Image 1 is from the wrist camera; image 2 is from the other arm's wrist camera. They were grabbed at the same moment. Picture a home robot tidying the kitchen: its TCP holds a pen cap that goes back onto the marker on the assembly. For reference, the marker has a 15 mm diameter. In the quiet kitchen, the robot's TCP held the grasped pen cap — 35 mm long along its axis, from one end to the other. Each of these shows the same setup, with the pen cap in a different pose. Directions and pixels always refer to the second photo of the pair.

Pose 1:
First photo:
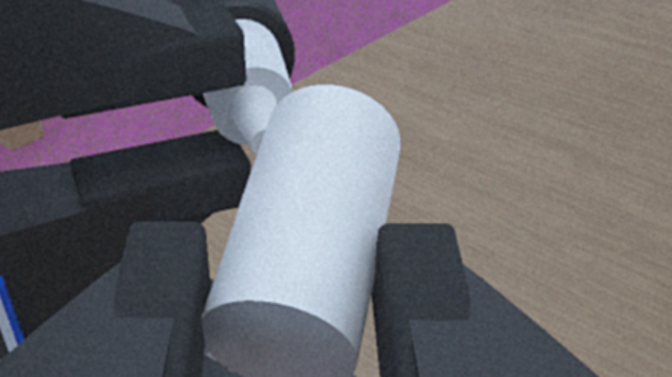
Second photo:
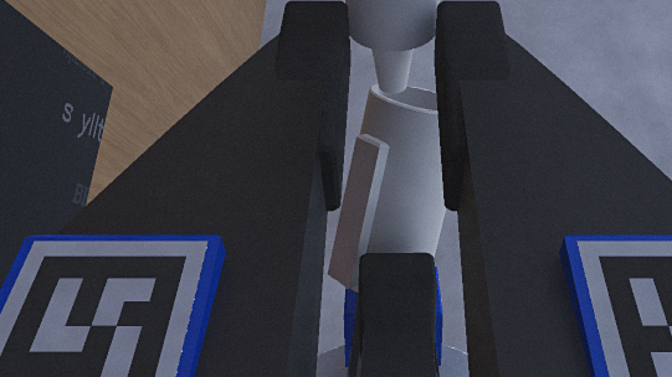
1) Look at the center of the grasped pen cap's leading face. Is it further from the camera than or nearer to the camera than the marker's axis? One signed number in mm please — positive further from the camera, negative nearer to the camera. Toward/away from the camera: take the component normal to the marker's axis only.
8

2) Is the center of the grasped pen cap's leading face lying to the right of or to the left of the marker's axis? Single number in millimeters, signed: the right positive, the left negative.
5
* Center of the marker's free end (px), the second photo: (392, 85)
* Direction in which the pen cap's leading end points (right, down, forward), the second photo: [0.21, -0.96, -0.17]

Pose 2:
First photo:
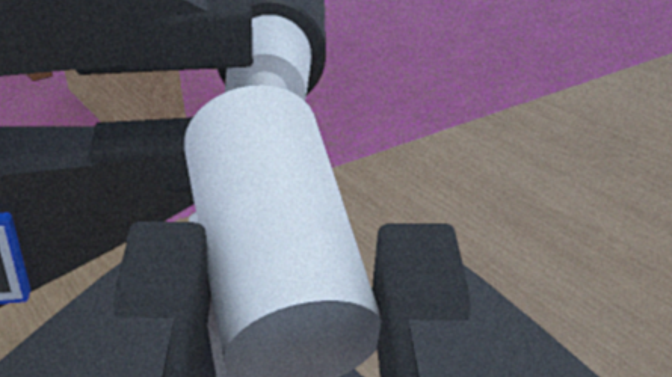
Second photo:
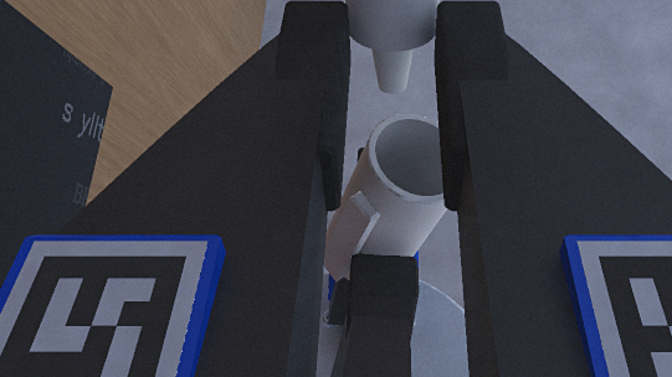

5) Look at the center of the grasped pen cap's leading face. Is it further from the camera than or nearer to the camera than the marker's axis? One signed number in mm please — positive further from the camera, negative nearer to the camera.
-1

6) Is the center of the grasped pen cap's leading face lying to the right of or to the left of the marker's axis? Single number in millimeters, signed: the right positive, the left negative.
5
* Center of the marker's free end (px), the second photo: (392, 85)
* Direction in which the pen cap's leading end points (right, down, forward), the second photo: [0.28, -0.64, -0.72]

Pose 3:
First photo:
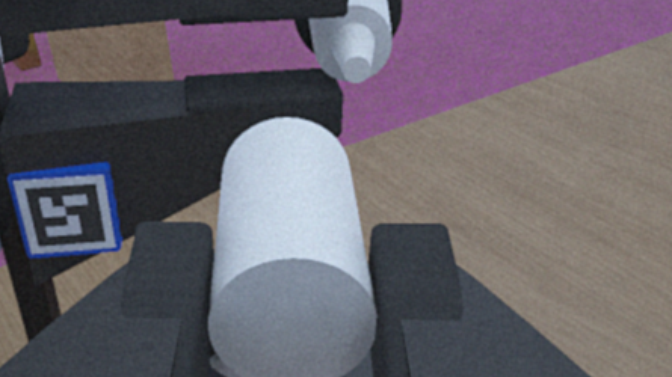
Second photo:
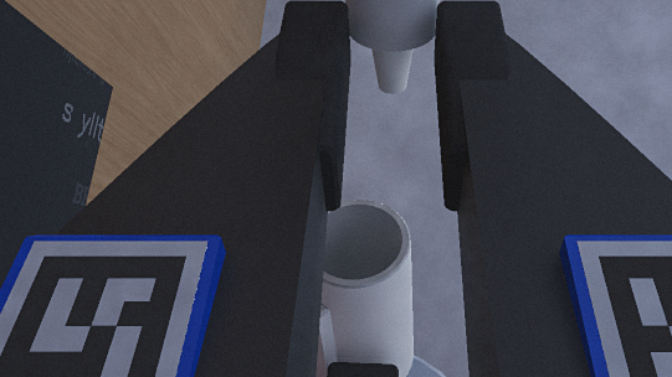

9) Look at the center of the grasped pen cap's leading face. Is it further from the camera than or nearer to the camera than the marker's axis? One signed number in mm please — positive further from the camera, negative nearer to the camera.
-11

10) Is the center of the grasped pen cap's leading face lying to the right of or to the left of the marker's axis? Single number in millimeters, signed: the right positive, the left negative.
-7
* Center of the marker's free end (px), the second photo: (392, 85)
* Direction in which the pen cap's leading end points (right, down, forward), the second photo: [-0.03, -0.81, -0.59]

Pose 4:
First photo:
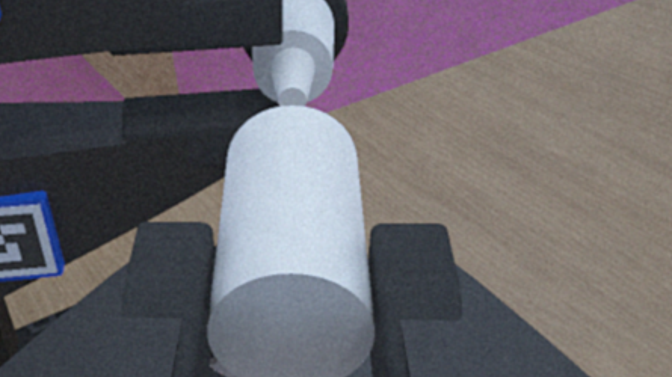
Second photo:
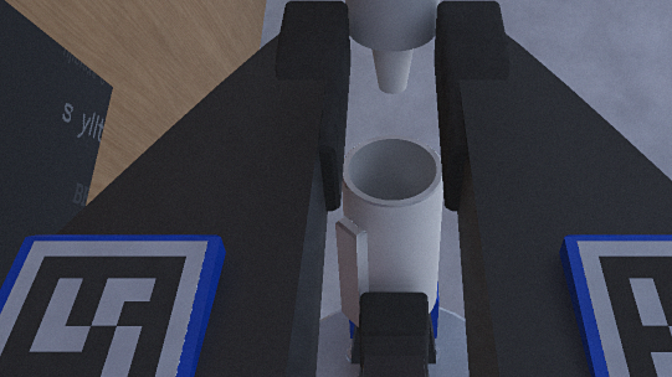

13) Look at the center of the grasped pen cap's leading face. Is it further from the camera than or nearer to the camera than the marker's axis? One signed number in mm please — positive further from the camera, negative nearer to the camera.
0

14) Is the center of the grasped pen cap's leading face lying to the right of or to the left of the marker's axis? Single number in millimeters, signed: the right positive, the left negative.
0
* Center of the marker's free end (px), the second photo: (392, 85)
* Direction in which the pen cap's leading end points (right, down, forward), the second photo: [0.00, -0.82, -0.57]
